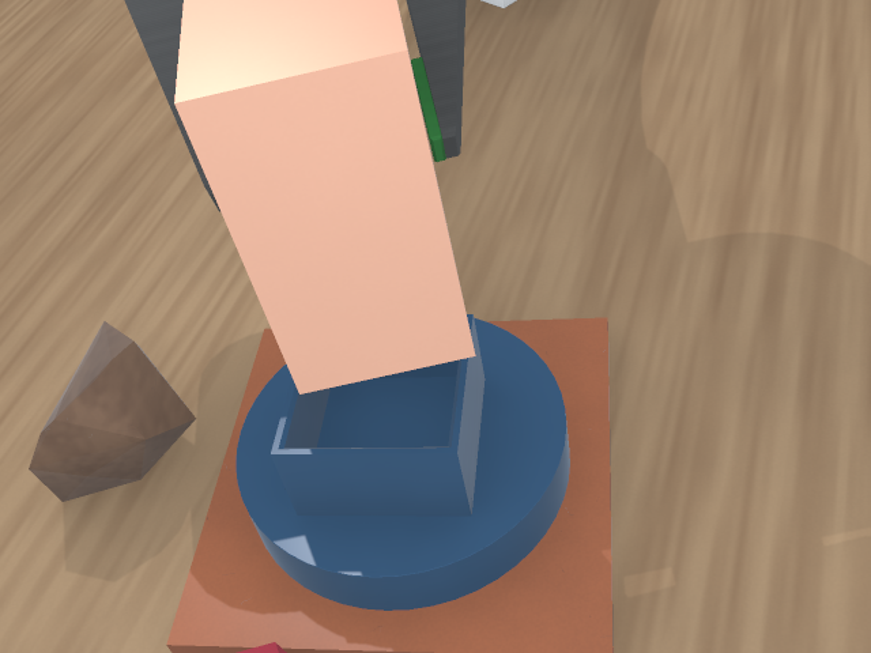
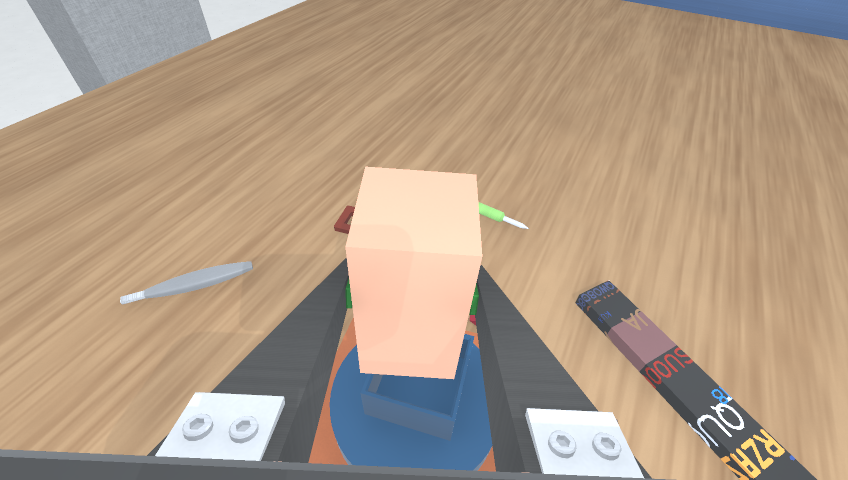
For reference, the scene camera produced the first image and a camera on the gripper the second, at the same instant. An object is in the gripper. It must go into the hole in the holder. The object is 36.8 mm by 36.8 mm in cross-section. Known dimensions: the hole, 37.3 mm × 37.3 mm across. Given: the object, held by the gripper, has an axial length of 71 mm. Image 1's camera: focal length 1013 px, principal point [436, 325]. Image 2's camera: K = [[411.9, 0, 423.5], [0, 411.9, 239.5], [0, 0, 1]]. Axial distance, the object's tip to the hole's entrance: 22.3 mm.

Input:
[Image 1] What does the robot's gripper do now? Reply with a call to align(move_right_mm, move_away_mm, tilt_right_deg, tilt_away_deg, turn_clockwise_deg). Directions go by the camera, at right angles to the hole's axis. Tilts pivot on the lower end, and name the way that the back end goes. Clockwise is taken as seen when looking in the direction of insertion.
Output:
align(-4.8, 1.6, 1, 1, 14)
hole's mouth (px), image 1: [376, 381]
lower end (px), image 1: [379, 312]
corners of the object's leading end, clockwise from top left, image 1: [293, 274], [450, 239], [475, 356], [299, 394]
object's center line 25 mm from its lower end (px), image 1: [352, 226]
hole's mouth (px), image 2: [420, 363]
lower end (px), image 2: [410, 335]
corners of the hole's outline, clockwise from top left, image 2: [395, 319], [468, 339], [450, 414], [367, 389]
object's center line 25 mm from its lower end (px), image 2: [412, 299]
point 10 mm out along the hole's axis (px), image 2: [421, 352]
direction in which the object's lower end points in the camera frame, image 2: [-0.05, 0.70, 0.71]
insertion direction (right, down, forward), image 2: [-0.03, 0.69, 0.73]
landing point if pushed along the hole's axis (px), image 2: [410, 360]
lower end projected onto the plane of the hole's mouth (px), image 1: [397, 380]
